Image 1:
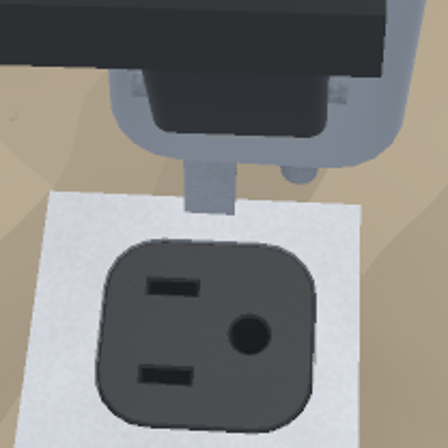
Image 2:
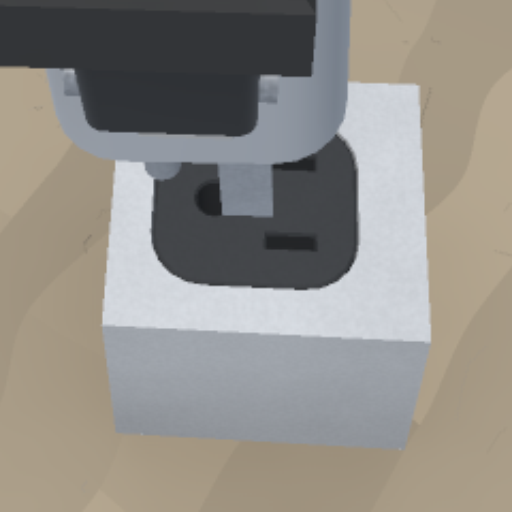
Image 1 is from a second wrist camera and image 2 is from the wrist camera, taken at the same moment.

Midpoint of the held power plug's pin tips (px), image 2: (208, 166)
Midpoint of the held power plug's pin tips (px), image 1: (252, 167)
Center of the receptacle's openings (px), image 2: (255, 199)
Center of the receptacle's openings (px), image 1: (206, 332)
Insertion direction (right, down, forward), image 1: [0.05, 0.63, 0.77]
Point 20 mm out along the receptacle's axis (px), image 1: (200, 266)
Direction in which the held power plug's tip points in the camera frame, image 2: [0.09, 0.63, 0.77]

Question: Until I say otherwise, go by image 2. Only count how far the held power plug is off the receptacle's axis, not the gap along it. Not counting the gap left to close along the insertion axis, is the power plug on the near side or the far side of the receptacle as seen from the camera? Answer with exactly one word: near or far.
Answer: near

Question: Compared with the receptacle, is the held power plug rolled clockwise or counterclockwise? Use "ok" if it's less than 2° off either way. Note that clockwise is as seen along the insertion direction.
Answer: ok
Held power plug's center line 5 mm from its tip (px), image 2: (206, 146)
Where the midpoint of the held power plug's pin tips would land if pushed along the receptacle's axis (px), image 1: (255, 264)
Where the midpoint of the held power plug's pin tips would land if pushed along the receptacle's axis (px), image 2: (209, 263)
